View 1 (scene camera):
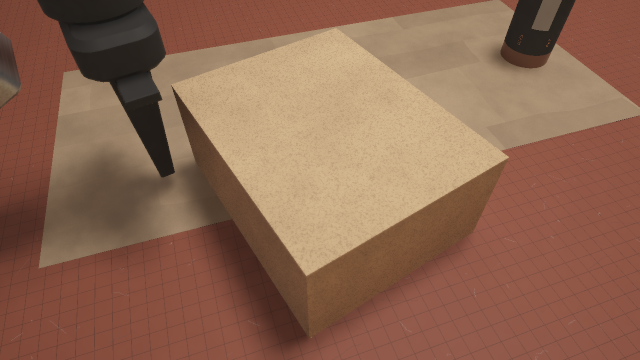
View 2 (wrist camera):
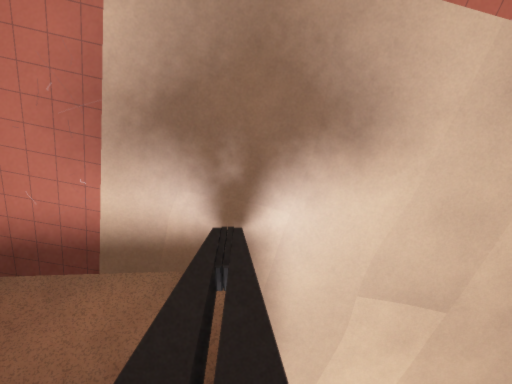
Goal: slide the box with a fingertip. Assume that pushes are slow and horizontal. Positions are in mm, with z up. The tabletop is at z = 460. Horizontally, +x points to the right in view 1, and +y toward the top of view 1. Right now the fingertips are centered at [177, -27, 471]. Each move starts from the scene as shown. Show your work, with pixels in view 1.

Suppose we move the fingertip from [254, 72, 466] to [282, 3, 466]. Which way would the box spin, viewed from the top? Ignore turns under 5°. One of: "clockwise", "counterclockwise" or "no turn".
Center of mass: [324, 159]
Path: [273, 98] to [301, 149]
Looking along the push, its line passes 1 mm right of the center of mass.
That leaves almost no lever to turn it.
Answer: no turn

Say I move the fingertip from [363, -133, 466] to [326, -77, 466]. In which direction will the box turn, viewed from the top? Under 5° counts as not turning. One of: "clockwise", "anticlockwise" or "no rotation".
Center of mass: [324, 159]
Path: [421, 301] to [358, 228]
The line of the push goes through the center of mass.
That leaves almost no lever to turn it.
Answer: no rotation

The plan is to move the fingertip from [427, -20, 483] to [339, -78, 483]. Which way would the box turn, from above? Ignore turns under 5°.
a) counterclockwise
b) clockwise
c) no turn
Center of mass: [324, 159]
Path: [485, 154] to [379, 214]
Looking along the push, its line passes 52 mm left of the center of mass.
Pushing on the left turns it clockwise.
Answer: b

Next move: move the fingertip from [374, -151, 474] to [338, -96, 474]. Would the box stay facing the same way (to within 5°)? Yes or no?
Center of mass: [324, 159]
Path: [449, 323] to [378, 244]
The line of the push goes through the center of mass.
That leaves almost no lever to turn it.
Answer: Yes

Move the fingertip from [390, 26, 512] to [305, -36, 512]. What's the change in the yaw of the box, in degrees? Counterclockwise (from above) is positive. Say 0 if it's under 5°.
Center of mass: [324, 159]
Path: [434, 88] to [330, 141]
Looking along the push, its line passes 2 mm right of the center of mass.
That leaves almost no lever to turn it.
Answer: 0

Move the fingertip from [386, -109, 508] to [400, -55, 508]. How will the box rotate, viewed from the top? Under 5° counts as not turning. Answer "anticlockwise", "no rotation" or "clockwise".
Center of mass: [324, 159]
Path: [466, 231] to [470, 166]
Looking along the push, its line passes 99 mm right of the center of mass.
Pushing on the right turns it counterclockwise.
Answer: anticlockwise
